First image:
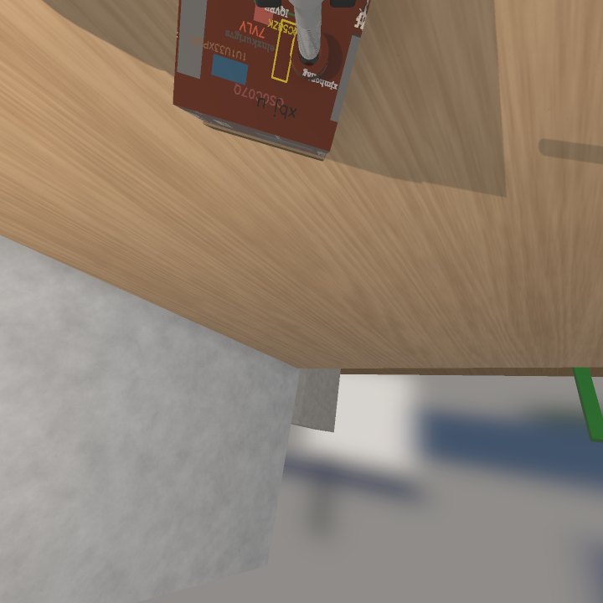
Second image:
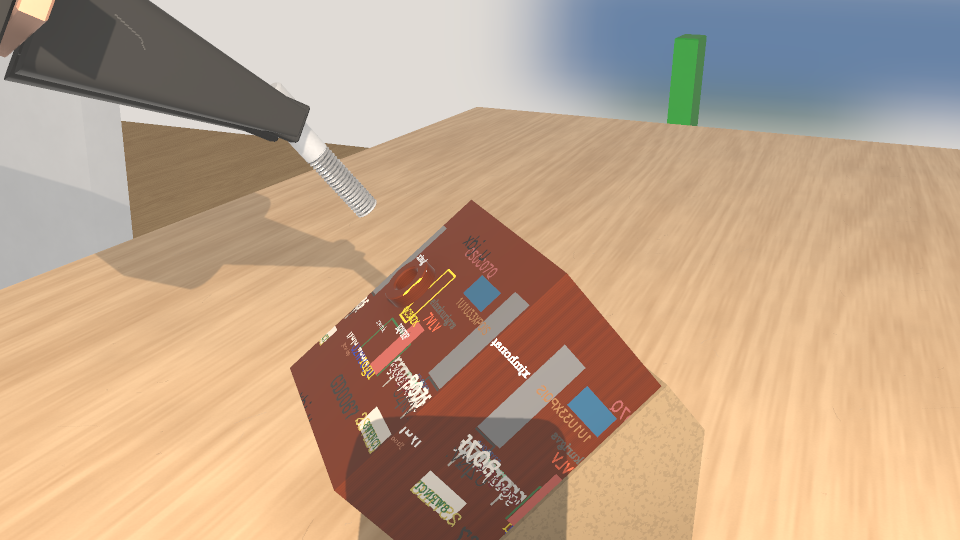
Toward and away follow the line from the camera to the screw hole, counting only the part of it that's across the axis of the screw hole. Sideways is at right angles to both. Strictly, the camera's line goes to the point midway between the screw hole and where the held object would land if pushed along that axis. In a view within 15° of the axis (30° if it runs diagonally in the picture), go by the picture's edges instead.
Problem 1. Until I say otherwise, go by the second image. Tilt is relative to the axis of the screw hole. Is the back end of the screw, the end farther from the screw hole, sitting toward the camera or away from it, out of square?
Toward the camera

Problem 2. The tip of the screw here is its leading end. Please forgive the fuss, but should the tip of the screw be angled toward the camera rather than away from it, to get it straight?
Yes

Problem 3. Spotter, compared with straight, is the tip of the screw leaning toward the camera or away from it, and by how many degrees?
Away from the camera, 2.4°

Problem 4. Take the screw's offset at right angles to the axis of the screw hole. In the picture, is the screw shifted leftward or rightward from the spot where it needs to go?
It's shifted rightward.

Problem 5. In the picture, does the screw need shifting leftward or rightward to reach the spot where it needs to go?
It needs shifting leftward.

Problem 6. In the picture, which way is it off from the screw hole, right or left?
right

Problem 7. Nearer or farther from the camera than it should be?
farther
